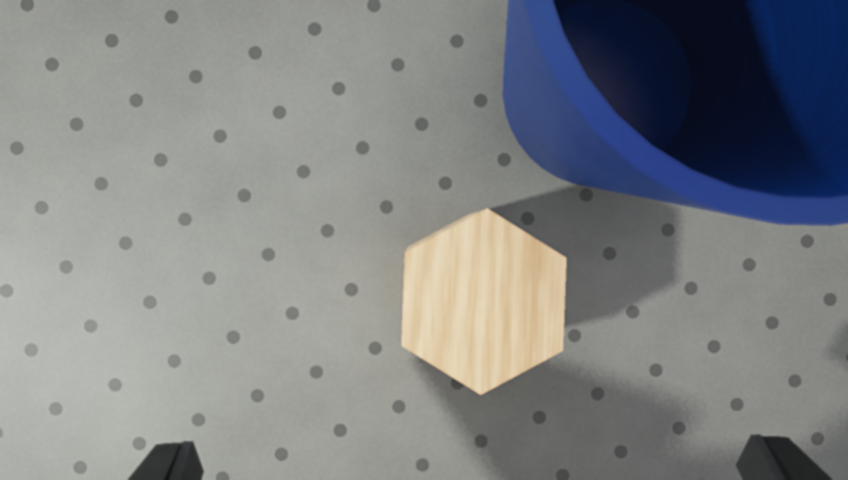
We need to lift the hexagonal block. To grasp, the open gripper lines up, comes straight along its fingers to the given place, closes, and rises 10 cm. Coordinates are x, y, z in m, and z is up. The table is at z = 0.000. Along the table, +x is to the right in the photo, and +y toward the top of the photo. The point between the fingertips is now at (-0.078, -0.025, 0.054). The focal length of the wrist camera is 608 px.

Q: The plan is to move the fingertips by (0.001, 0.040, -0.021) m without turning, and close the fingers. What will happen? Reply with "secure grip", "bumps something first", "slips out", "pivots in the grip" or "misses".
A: secure grip

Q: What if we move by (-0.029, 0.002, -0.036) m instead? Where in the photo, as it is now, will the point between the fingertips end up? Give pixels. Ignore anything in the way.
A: (337, 391)

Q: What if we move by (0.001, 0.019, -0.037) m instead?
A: (460, 319)

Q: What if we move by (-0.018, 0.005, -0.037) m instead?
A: (383, 376)

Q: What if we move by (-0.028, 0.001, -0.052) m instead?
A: (350, 378)

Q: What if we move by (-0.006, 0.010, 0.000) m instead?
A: (440, 395)

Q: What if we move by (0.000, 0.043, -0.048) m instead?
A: (455, 221)
